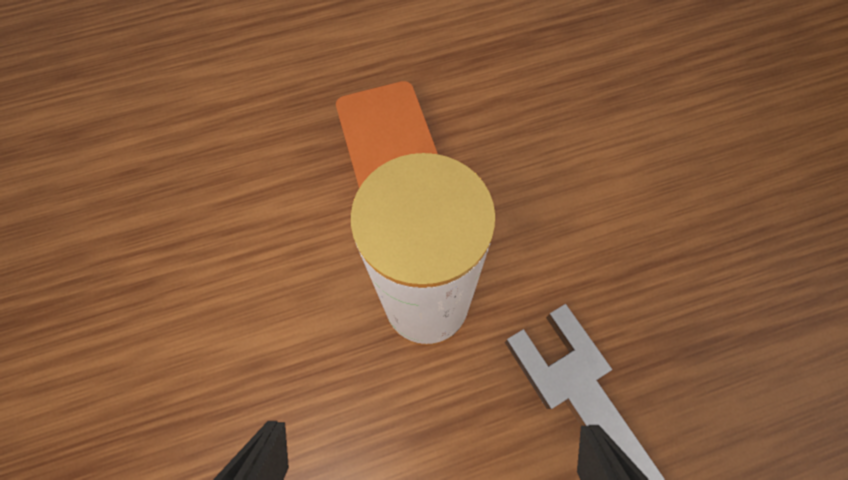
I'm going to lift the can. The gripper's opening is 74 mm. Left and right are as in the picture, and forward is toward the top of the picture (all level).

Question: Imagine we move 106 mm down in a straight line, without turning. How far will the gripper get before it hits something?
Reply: All the way
